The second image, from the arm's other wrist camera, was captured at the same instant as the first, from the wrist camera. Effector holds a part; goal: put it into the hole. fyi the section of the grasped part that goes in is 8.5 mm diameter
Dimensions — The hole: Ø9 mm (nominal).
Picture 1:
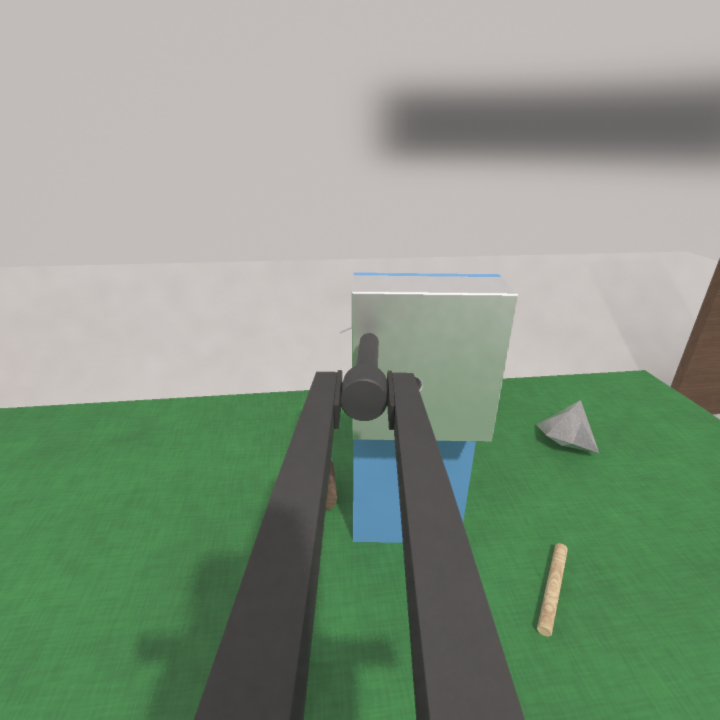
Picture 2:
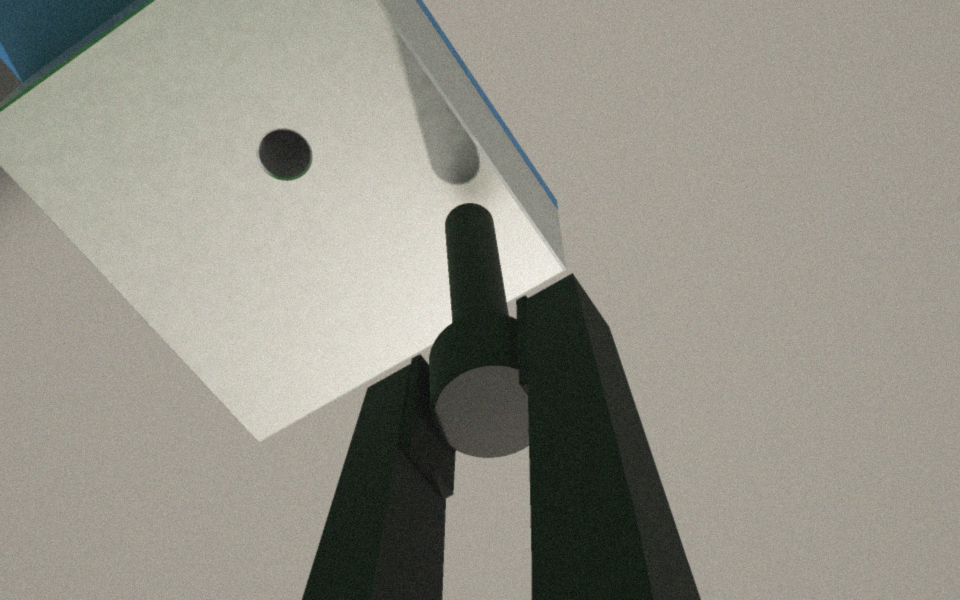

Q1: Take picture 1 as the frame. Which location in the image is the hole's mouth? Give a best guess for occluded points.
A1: (412, 385)
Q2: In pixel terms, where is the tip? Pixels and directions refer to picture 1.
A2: (369, 342)
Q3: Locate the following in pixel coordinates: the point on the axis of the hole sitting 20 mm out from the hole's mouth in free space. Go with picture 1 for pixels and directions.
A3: (416, 408)
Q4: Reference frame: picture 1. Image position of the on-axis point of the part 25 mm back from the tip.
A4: (367, 365)
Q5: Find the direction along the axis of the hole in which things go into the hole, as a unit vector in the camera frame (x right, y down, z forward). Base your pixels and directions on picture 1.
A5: [0.01, -0.45, 0.89]
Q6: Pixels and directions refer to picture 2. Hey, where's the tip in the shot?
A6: (469, 225)
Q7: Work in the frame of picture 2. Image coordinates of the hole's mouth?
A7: (284, 154)
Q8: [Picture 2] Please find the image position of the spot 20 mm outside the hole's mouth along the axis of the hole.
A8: (264, 203)
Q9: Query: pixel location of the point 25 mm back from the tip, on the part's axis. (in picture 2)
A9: (478, 300)
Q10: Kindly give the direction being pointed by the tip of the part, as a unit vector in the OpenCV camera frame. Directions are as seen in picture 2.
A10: [-0.06, -0.51, 0.86]
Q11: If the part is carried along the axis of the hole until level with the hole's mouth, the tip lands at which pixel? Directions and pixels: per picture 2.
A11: (469, 207)
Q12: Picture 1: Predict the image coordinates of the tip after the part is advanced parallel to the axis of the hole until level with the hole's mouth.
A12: (369, 335)
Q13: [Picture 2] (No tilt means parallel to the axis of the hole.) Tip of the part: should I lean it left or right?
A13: Right.
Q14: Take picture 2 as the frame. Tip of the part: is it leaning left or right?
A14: Left.
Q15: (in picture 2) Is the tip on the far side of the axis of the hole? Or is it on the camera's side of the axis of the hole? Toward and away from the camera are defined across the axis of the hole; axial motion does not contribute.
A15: far side
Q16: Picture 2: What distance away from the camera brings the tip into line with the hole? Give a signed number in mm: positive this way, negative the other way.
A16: -2.8
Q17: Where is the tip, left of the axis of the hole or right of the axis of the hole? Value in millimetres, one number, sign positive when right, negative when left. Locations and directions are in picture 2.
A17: 33.4
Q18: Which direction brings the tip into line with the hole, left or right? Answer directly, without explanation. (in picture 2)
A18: left
